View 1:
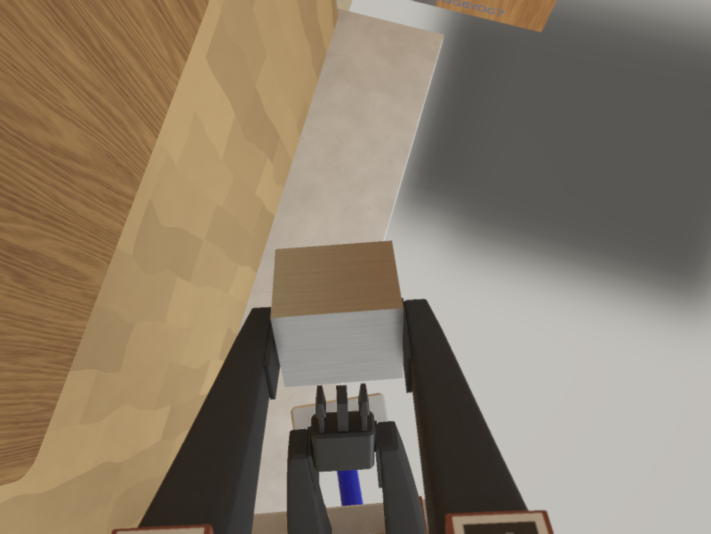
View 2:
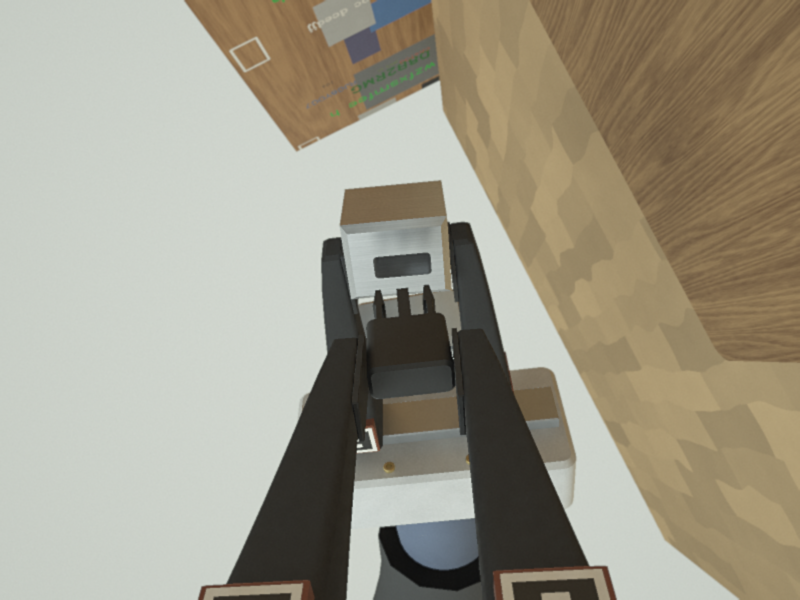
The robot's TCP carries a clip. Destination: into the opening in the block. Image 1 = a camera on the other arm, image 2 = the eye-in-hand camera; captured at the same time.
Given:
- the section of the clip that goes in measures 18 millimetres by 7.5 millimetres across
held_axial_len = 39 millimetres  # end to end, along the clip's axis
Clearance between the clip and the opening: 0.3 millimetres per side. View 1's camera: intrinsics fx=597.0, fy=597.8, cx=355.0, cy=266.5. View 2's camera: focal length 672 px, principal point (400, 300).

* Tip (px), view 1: (341, 393)
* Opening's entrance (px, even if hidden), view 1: (337, 354)
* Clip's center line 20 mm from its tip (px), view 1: (343, 428)
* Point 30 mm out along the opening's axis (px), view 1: (343, 413)
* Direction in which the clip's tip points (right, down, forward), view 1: [-0.01, -0.75, -0.66]
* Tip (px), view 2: (403, 297)
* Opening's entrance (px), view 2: (402, 265)
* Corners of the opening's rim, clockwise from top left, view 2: (372, 257), (430, 252), (432, 273), (375, 279)
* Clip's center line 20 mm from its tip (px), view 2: (407, 337)
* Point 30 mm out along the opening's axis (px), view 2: (403, 318)
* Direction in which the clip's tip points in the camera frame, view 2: [-0.05, -0.54, 0.84]
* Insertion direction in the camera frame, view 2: [-0.01, -0.54, 0.84]
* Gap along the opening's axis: 19 mm
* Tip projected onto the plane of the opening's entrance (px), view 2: (402, 265)
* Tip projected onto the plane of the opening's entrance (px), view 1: (337, 354)

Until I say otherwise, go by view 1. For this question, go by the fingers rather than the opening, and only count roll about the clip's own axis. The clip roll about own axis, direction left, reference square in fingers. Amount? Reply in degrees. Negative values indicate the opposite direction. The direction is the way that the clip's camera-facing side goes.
0

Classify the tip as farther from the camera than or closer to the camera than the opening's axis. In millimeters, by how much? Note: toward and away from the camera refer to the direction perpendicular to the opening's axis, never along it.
0 mm

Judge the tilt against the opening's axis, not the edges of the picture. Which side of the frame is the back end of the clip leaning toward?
Left

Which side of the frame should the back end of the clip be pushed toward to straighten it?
Right
